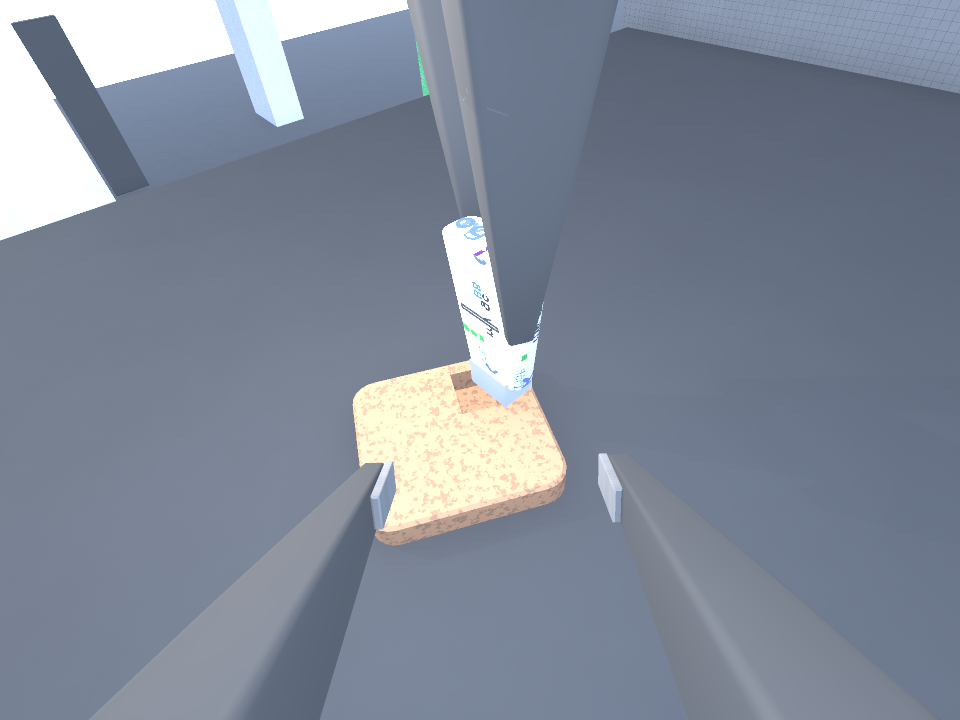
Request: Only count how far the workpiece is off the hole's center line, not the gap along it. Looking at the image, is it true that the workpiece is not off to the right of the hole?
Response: No
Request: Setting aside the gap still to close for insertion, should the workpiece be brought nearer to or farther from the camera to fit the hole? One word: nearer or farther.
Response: nearer
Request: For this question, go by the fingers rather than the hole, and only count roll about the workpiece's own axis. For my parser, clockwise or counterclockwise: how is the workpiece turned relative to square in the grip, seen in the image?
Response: counterclockwise
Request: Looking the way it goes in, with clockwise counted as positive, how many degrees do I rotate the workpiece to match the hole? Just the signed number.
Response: +27
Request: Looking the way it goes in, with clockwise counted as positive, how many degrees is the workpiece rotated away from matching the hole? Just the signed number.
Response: -27
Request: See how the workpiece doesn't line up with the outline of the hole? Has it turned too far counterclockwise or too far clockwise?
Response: counterclockwise
